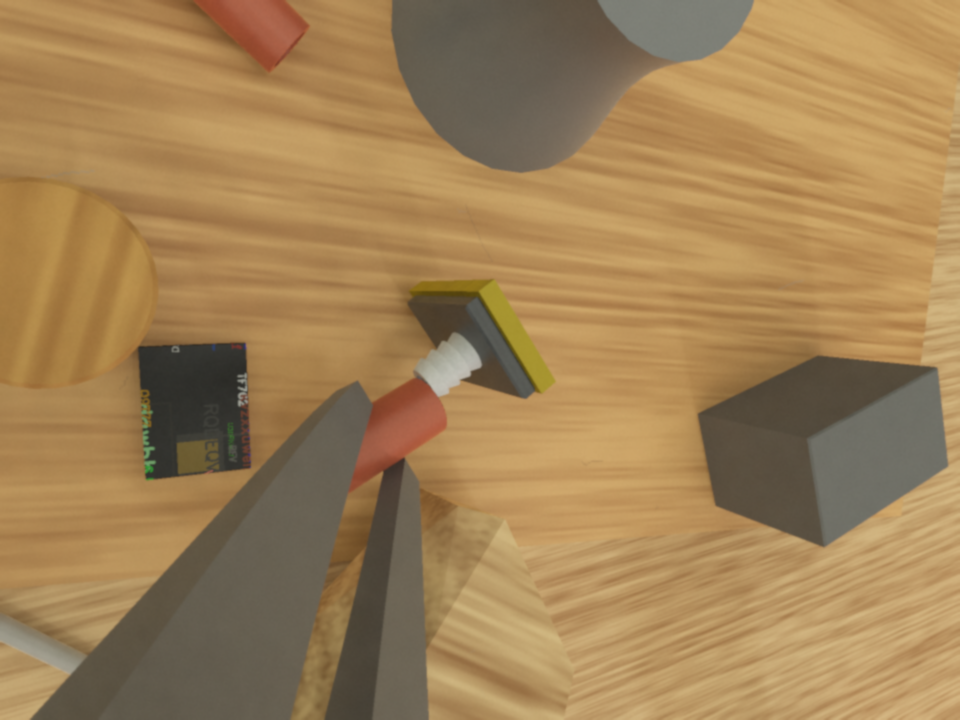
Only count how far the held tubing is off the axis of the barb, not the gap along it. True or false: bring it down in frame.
False
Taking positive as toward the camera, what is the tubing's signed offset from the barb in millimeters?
-3 mm
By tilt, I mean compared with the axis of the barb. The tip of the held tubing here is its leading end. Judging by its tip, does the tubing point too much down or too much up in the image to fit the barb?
down
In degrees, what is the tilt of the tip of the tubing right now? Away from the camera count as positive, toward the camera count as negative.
+13°
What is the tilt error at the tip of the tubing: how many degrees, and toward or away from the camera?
13° away from the camera
